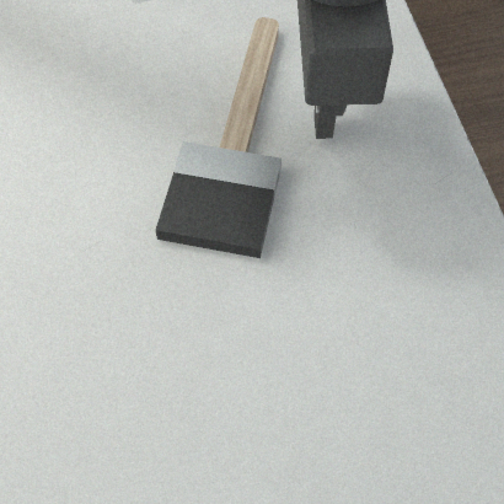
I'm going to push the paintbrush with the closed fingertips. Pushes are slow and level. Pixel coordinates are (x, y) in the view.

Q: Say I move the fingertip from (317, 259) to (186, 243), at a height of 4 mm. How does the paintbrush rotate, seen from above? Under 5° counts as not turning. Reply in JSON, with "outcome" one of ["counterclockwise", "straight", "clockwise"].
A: {"outcome": "clockwise"}
